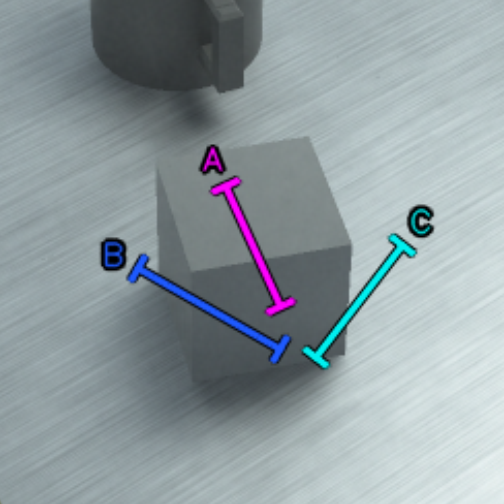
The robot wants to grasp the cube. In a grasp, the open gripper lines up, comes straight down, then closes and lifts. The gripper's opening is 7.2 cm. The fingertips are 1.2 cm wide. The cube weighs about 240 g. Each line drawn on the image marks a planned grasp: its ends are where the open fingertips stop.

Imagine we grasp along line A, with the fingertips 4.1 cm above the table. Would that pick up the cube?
Yes.
